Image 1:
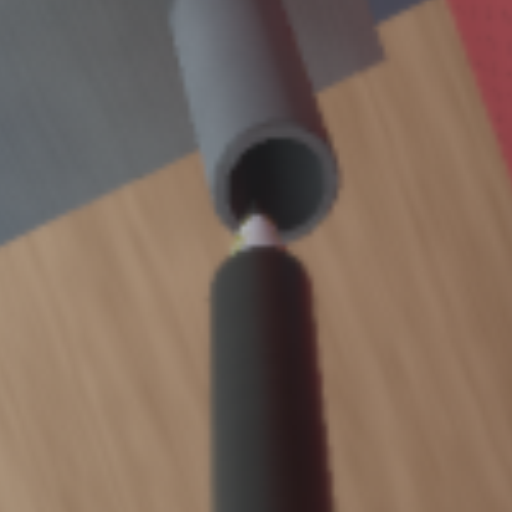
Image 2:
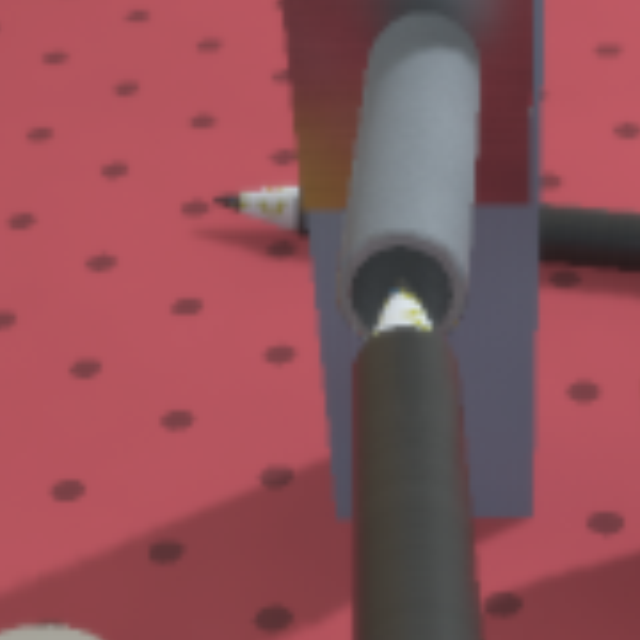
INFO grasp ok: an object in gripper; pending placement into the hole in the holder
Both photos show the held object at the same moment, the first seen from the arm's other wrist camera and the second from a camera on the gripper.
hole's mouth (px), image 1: (276, 187)
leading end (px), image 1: (255, 204)
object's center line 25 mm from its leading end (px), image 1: (263, 333)
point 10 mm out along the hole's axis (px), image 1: (291, 238)
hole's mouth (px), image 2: (401, 294)
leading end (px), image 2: (400, 281)
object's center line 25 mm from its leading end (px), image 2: (407, 415)
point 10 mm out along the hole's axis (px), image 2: (395, 353)
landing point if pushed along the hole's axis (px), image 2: (401, 271)
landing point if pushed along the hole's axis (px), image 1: (253, 196)
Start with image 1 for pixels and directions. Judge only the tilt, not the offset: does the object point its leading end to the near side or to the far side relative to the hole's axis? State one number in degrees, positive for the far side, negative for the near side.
4
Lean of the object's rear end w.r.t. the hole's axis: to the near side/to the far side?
near side
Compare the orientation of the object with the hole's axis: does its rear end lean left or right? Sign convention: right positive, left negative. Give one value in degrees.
-5
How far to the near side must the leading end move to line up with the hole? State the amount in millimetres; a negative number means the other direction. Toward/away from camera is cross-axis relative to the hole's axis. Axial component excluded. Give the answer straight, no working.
0
